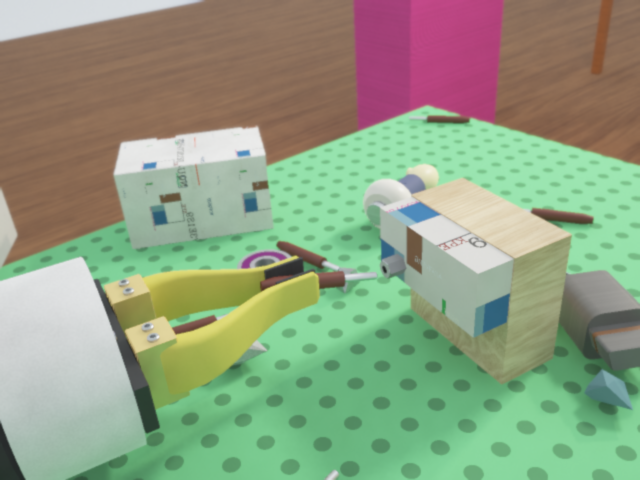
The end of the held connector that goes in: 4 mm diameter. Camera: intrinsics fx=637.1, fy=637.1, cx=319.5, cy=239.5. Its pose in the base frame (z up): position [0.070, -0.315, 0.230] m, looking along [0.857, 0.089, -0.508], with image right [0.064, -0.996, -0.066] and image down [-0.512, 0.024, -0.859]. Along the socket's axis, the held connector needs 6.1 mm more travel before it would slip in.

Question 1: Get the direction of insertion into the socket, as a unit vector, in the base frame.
[0.54, -0.84, 0.00]

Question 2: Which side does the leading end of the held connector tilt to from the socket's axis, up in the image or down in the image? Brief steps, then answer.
Leading end at [376, 275]
50 mm back along its center line: [280, 284]
If it were straight, that would be at [288, 309]
The difference has a component of 25.9 px up in the image
At about 2.09 px/mm, that's 25.9 / 2.09 = 12.4 mm
Its back end leans asin(12.4 / 50) = 14° that way, so its leading end points down in the image
=> Down

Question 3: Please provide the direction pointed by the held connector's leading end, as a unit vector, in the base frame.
[0.35, -0.93, -0.15]

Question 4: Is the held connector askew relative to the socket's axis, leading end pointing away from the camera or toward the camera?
Toward
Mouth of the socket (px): [384, 269]
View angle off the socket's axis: 62°
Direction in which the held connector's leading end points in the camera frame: [0.95, -0.07, 0.29]
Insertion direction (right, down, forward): [0.87, -0.30, 0.39]
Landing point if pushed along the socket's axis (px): [386, 271]
